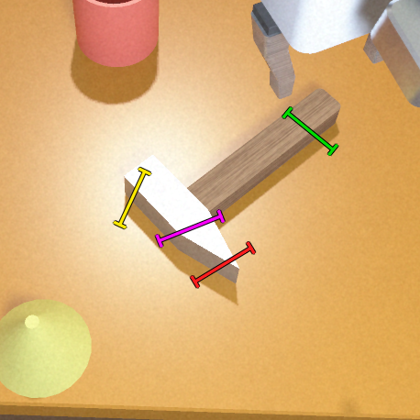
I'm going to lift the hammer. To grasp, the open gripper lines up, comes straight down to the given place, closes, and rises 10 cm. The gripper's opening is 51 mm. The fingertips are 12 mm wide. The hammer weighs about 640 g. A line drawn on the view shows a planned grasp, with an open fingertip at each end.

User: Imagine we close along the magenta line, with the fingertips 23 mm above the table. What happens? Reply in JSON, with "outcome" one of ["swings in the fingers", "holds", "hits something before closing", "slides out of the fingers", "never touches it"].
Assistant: {"outcome": "holds"}
